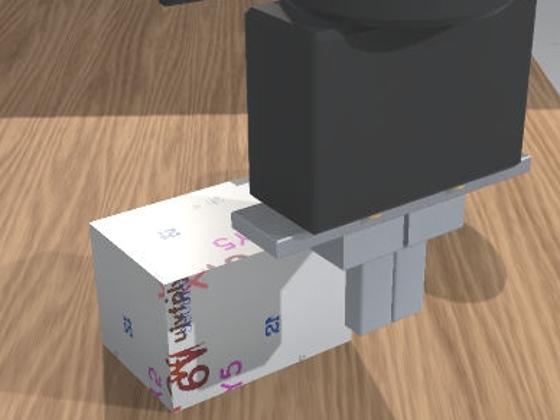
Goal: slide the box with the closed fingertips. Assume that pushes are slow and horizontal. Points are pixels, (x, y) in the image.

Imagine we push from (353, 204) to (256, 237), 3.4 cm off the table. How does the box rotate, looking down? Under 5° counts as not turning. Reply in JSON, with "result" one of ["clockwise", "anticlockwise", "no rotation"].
{"result": "anticlockwise"}
